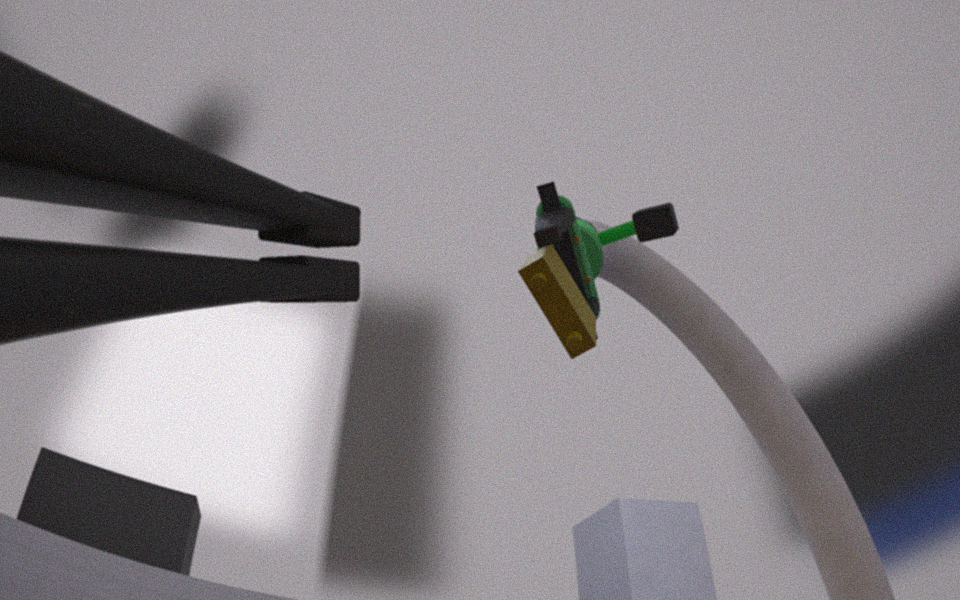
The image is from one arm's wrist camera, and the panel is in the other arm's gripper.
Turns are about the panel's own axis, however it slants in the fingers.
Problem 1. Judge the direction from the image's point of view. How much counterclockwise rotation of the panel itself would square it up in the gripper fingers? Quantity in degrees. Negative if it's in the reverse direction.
-15
